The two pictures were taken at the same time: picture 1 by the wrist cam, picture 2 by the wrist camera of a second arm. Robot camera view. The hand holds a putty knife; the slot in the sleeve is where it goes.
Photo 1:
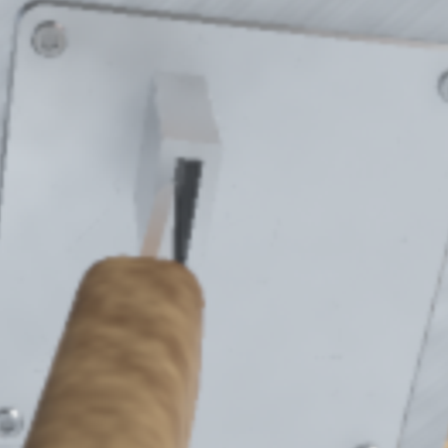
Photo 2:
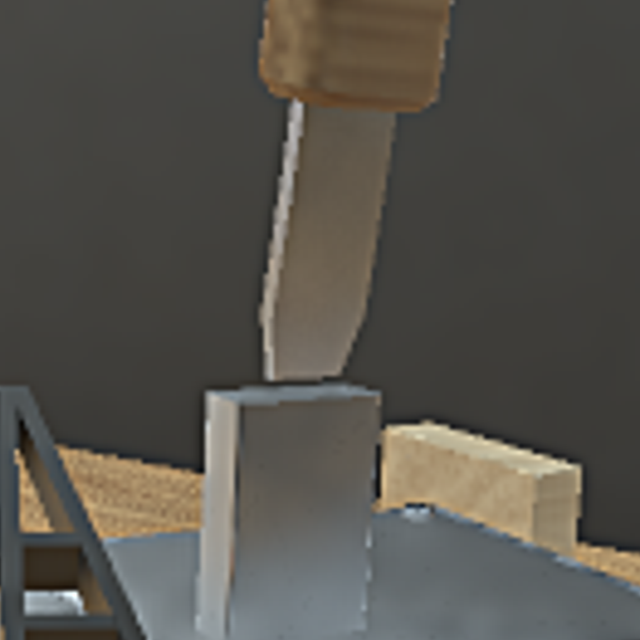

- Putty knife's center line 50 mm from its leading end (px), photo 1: (124,397)
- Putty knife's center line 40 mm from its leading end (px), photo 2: (353,52)
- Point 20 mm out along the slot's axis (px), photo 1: (190,273)
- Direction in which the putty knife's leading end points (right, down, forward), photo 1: [0.15, -0.51, 0.84]
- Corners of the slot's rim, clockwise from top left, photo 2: (232,394), (340,387), (356,392), (247,399)
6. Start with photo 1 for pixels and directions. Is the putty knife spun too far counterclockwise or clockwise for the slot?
Counterclockwise
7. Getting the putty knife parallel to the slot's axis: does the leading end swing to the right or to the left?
Left
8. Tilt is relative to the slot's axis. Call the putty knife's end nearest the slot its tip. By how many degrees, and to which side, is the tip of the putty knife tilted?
8.7° to the right
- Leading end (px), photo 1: (169,219)
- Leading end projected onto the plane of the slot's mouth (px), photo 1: (168,213)
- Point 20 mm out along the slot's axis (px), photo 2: (302,231)
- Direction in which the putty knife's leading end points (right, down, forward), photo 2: [-0.10, 0.95, 0.28]
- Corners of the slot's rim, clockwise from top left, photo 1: (176,157), (203,160), (185,269), (159,266)
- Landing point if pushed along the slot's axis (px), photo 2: (302,395)
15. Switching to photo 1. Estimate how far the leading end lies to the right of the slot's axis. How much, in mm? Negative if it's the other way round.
-2
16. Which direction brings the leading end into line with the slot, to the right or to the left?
Right
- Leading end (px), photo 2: (303,377)
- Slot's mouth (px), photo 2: (295,393)
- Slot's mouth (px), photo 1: (181,214)
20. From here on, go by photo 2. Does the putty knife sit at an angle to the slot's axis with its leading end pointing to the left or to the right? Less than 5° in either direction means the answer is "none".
Left
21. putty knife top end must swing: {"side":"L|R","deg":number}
{"side":"L","deg":6.4}
